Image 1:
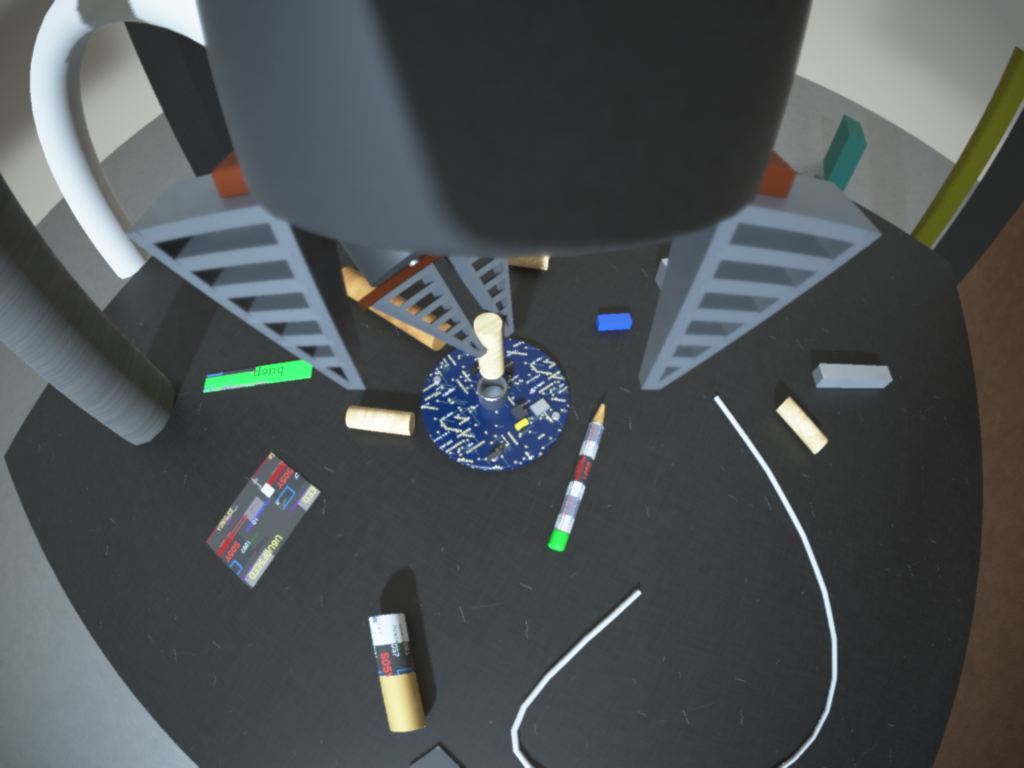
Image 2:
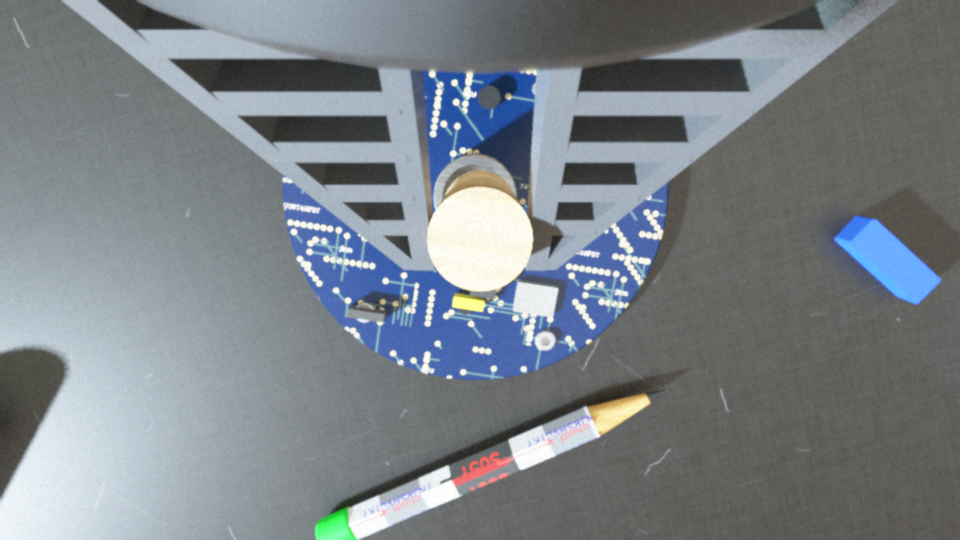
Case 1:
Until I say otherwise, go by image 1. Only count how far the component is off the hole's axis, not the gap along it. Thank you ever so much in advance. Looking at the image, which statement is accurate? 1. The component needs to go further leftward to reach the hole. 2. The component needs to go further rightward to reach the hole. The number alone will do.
1

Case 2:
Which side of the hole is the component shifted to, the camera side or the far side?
The far side, 0.8 mm.

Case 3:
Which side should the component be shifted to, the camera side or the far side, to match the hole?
The camera side, 0.8 mm.
